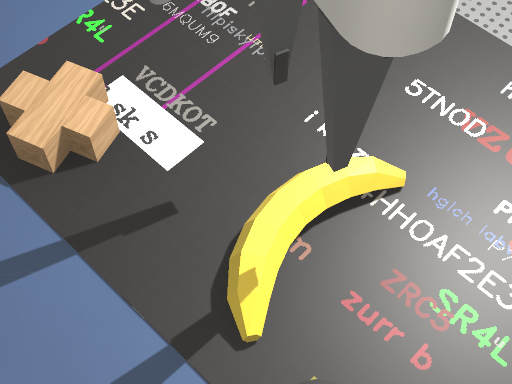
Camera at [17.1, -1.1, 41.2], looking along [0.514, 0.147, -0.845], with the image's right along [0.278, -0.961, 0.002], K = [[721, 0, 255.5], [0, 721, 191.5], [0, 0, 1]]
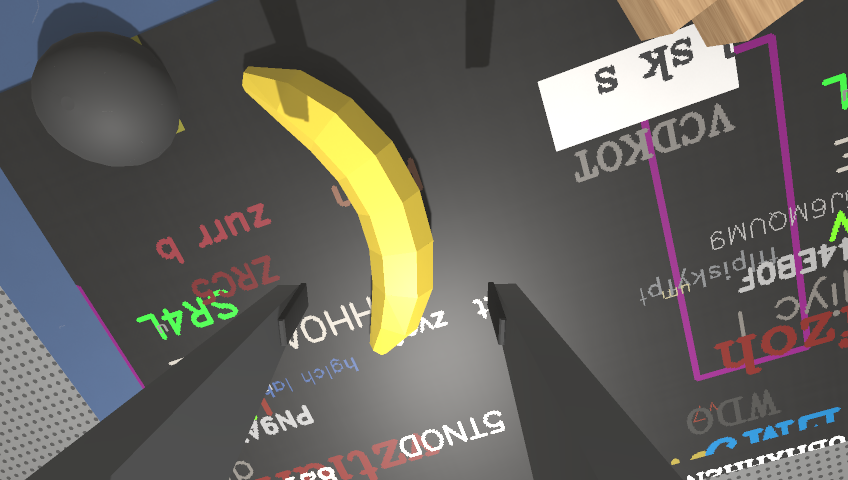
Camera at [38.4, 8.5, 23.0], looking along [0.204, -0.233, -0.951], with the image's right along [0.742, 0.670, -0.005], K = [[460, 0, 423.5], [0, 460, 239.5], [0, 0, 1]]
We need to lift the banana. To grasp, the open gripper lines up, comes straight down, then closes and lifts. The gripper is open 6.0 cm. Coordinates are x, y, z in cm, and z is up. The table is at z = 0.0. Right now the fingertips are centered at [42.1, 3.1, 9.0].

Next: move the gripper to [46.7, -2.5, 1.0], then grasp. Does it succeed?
No.
